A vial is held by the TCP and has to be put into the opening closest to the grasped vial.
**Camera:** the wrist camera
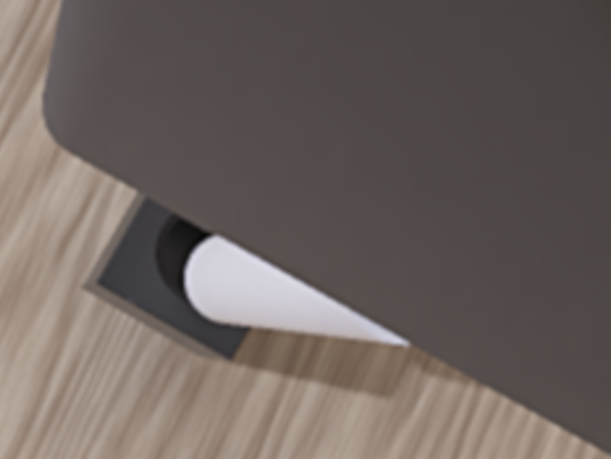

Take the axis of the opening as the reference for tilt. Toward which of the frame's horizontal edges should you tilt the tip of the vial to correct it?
Toward the bottom edge
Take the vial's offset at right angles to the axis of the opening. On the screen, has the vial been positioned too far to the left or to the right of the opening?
It has been positioned too far to the right.
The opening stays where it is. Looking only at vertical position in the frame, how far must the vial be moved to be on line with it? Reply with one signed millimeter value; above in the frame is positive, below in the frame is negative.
+6.4 mm
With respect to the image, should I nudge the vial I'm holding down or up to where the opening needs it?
up
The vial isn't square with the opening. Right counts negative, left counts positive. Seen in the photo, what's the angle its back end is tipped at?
-3.7°
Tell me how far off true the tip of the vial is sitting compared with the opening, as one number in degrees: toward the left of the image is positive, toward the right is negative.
3.7°
